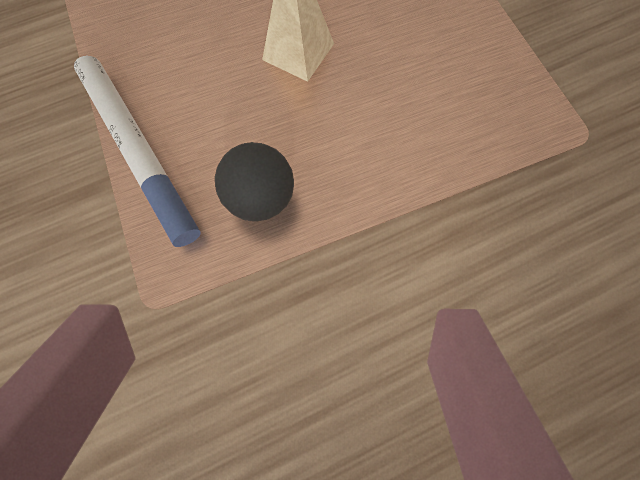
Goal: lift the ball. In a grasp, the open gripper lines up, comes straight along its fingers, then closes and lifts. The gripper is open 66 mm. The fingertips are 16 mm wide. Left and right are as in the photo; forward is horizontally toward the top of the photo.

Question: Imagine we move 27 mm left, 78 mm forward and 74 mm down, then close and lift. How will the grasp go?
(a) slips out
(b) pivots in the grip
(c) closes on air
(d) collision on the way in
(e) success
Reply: a

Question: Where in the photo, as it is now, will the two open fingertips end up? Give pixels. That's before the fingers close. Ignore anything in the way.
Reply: (179, 169) and (315, 170)
